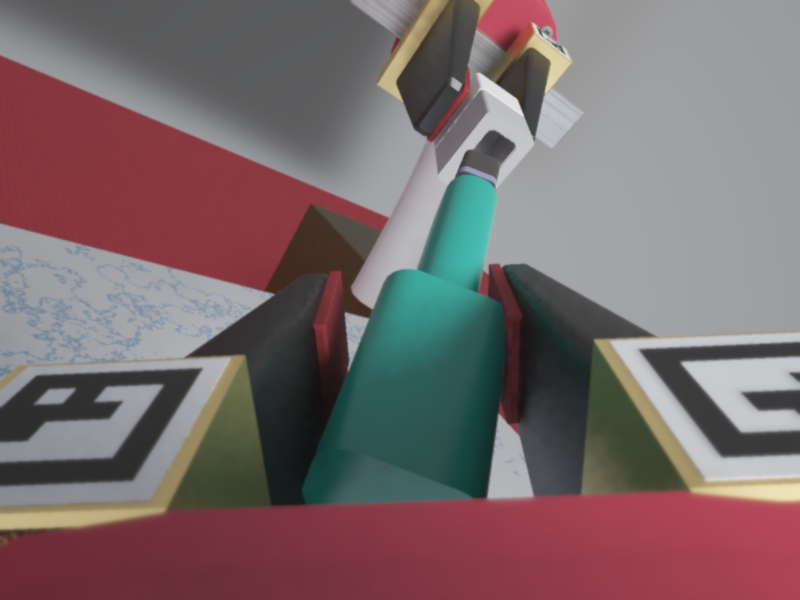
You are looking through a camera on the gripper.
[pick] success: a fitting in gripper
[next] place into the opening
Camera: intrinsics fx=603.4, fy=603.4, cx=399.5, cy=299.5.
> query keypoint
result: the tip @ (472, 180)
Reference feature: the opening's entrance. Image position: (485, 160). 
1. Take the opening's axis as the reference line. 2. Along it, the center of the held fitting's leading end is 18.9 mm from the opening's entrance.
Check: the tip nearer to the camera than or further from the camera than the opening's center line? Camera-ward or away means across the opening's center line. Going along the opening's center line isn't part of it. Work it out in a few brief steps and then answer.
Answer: Tip at (472, 180), opening at (485, 160)
Gap along the axis ≈ 18.9 mm
Pushed straight in, it lands at (465, 142)
Its miss has a component of 22.9 px nearer to the camera
Scale that way ≈ 3.66 px/mm
Offset = 22.9 / 3.66 = 6.3 mm
=> Nearer
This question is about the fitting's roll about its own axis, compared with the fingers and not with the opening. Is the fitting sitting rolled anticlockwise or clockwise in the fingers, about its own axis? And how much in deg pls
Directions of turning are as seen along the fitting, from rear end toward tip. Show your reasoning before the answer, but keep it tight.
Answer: Across its tip, its midline runs from (456, 174) to (489, 186)
Square in the fingers, that would run from (455, 179) to (490, 181)
So it's rolled about 20° clockwise
=> 20° clockwise
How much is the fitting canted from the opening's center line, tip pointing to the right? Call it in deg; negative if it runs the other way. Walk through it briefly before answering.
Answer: Tip at (472, 180)
50 mm back along its center line: (431, 332)
If it were straight, that would be at (505, 338)
The difference has a component of 70.5 px to the left
At about 6.31 px/mm, that's 70.5 / 6.31 = 11.2 mm
Its rear end leans asin(11.2 / 50) = 13° that way, so its tip points to the right
=> 13
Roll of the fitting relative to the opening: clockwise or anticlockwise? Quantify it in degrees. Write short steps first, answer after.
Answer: Across its tip, its midline runs from (456, 174) to (489, 186)
Matched to the opening, that would run from (459, 170) to (486, 190)
So it's rolled about 17° anticlockwise
=> 17° anticlockwise
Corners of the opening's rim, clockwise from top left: (490, 128), (517, 146), (479, 190), (453, 174)
